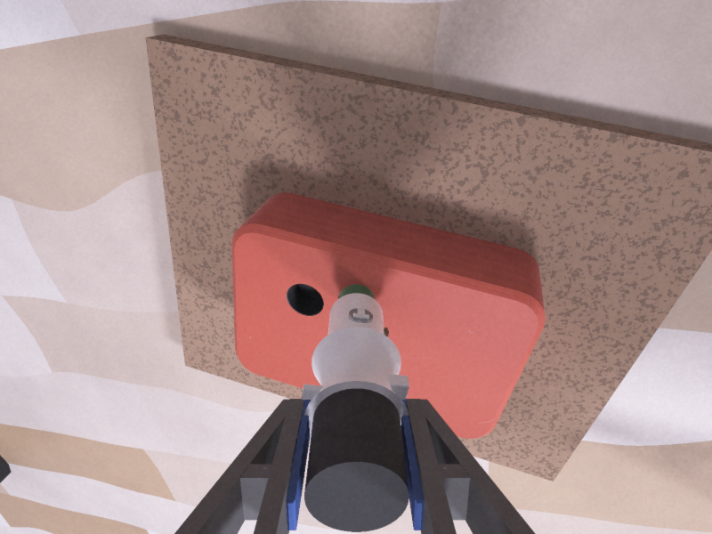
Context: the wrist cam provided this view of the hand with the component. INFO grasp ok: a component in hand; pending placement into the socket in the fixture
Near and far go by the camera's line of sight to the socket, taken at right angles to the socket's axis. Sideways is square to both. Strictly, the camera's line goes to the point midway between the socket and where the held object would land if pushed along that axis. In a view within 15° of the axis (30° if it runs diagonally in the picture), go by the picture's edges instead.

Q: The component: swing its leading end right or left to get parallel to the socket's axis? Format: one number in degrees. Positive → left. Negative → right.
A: -11

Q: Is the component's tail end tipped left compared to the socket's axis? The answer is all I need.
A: no

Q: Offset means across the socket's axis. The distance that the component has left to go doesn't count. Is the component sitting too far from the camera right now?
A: No

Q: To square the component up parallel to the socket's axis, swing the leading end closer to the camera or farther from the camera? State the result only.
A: closer
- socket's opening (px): [304, 300]
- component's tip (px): [356, 299]
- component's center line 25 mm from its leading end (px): [356, 361]
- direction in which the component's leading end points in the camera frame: [0.00, -0.44, 0.90]
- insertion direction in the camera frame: [0.26, -0.52, 0.81]
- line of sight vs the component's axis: 30°
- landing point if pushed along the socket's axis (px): [357, 296]
